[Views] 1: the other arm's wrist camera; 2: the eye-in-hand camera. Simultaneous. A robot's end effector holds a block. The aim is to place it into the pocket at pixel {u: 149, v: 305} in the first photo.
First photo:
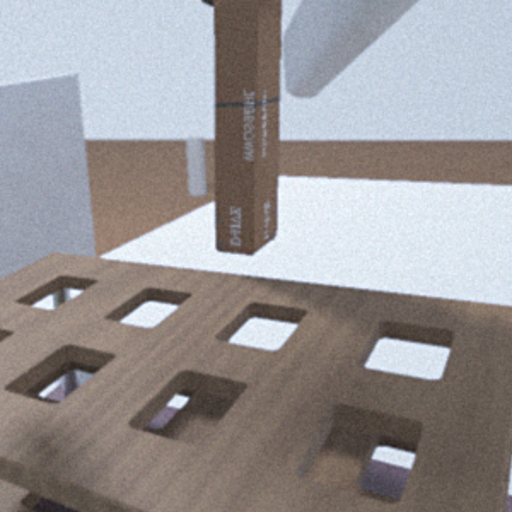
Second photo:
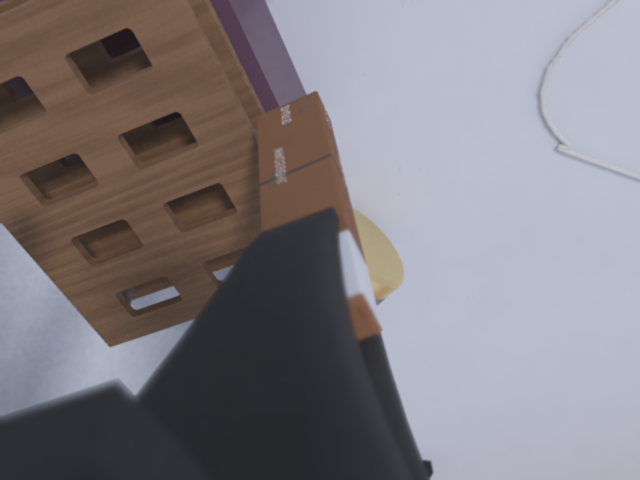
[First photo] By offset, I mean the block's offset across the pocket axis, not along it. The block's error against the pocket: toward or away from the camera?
Away
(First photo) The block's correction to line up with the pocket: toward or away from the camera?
Toward
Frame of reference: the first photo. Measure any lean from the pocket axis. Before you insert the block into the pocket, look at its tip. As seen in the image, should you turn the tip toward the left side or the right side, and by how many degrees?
The right side, 2 degrees
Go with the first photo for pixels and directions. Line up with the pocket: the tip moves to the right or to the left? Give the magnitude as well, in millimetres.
21.4 mm left
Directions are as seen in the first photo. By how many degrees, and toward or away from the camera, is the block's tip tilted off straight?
2 degrees, toward the camera.
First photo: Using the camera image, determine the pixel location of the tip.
[246, 246]
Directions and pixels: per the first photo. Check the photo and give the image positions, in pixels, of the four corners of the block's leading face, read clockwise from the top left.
[217, 252], [241, 236], [274, 239], [253, 256]
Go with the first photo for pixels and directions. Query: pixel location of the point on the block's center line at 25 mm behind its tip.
[247, 140]
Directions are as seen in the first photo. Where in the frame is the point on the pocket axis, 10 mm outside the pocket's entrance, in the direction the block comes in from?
[145, 259]
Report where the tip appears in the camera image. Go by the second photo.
[293, 117]
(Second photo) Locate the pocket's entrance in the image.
[158, 141]
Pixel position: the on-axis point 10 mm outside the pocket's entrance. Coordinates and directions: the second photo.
[151, 159]
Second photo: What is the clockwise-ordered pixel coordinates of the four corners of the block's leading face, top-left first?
[259, 116], [315, 91], [327, 118], [273, 142]
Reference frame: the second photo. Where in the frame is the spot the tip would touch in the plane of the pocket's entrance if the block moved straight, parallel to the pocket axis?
[293, 113]
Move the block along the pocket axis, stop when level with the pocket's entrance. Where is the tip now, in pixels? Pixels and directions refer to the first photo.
[247, 255]
